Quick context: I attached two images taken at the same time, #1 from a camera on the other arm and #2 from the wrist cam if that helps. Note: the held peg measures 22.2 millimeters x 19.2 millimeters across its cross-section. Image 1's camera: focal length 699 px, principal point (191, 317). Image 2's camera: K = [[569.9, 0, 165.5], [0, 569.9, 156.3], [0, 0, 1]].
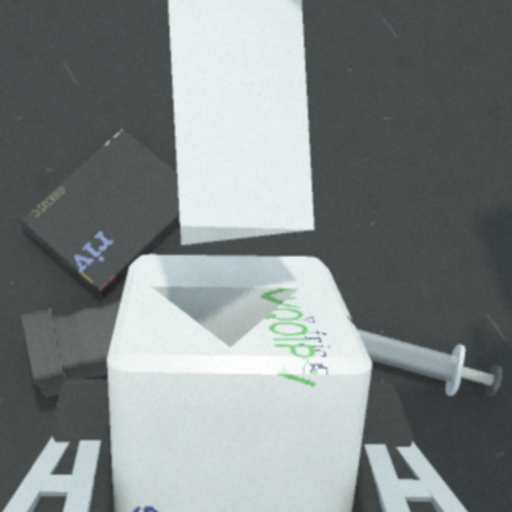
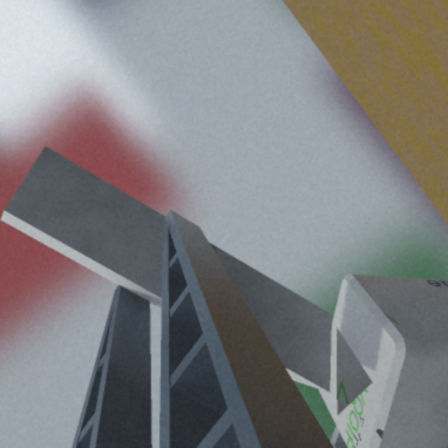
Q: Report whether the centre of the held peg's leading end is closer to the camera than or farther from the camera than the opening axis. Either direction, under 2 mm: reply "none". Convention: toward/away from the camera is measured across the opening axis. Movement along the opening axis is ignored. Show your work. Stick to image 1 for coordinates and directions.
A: Image 1: leading end at (225, 233), opening at (226, 305)
Image 2: leading end at (314, 360), opening at (347, 374)
Let g be the gap along the axis, d the offset away from image 1's camera, and s the offset to the right in image 1
s ≈ -0.5 mm
In image 1 it looks 10.3 mm out along the axis: 0.91 g + 0.41 d = 10.3
In image 2 it looks -3.0 mm across the axis (down is positive): -0.77 d + 0.64 s = -3.0
Solving: g = 9.8 mm, d = 3.5 mm
Answer: farther
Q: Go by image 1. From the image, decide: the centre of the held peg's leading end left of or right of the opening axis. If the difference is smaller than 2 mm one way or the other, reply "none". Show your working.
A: Leading end at (225, 233), opening at (226, 305)
Gap along the axis ≈ 9.7 mm
Pushed straight in, it lands at (223, 295)
Its miss has a component of 3.4 px left
Scale that way ≈ 6.75 px/mm
Offset = 3.4 / 6.75 = 0.5 mm
Answer: none
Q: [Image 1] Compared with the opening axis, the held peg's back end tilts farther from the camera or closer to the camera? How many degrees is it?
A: 25 degrees farther
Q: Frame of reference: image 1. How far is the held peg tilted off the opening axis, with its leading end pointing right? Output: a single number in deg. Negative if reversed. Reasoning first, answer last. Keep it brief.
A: Leading end at (225, 233)
30 mm back along its center line: (214, 26)
If it were straight, that would be at (232, 6)
The difference has a component of 19.5 px left
At about 7.37 px/mm, that's 19.5 / 7.37 = 2.6 mm
Its back end leans asin(2.6 / 30) = 5° that way, so its leading end points right
Answer: 5
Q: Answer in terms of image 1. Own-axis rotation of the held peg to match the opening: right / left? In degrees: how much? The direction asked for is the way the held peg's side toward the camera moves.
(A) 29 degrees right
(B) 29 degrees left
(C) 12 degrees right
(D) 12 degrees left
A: A
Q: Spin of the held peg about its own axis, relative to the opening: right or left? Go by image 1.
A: left
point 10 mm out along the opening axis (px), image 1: (228, 239)
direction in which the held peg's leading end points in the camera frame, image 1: [0.05, 1.00, -0.01]
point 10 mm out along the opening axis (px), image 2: (311, 372)
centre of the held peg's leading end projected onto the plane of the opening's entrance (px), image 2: (350, 362)
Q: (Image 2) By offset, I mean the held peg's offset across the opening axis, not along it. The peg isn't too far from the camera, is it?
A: No, it isn't.
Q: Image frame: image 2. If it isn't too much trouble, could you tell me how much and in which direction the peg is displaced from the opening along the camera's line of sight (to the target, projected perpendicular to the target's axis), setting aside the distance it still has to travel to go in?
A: 1.8 mm toward the camera
